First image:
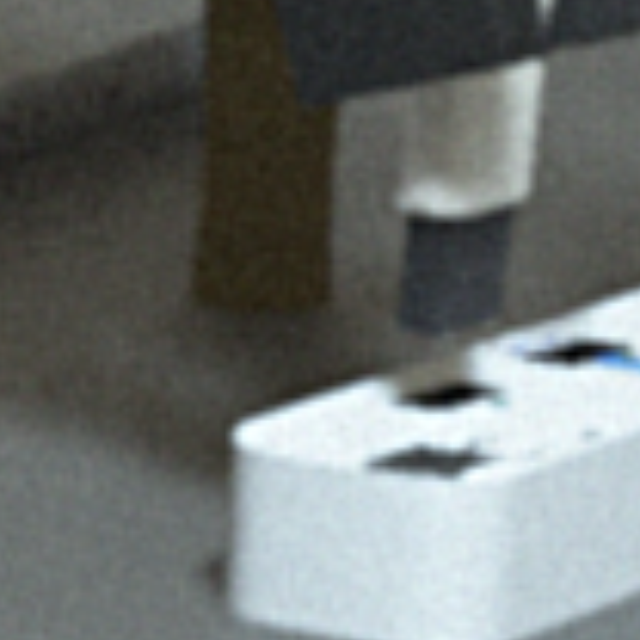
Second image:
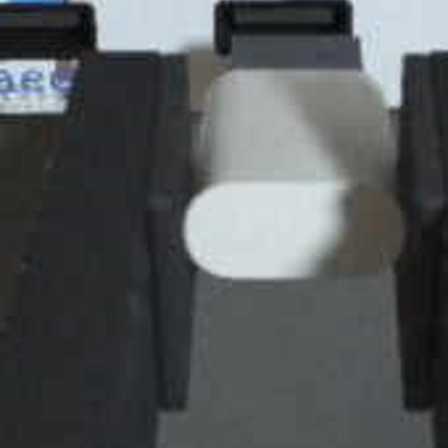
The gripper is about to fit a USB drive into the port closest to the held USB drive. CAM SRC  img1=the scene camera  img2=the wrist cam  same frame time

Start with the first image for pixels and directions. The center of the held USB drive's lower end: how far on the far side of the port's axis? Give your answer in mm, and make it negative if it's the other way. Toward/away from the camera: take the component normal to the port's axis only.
-1.1
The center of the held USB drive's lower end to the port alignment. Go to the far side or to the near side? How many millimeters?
far side, 1.1 mm
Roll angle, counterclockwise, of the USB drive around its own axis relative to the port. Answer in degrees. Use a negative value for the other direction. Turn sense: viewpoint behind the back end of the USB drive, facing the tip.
-1
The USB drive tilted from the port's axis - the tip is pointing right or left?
left
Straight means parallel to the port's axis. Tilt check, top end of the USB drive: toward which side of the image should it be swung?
Left
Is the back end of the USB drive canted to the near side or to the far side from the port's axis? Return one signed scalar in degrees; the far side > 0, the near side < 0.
-1
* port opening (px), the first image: (449, 397)
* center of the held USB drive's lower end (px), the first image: (448, 324)
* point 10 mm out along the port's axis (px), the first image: (456, 294)
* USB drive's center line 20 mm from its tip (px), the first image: (471, 117)
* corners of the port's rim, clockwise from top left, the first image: (393, 404), (458, 382), (504, 389), (439, 412)
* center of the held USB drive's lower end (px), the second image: (296, 56)
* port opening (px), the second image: (283, 27)
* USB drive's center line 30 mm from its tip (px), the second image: (295, 202)
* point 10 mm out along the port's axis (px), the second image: (282, 69)
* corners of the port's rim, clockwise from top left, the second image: (220, 6), (345, 4), (345, 49), (221, 50)
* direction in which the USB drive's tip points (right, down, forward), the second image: [0.00, -0.23, 0.97]
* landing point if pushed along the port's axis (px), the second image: (296, 27)
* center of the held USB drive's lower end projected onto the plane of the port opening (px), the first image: (443, 399)
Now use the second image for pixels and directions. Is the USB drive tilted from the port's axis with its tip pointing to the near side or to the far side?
far side
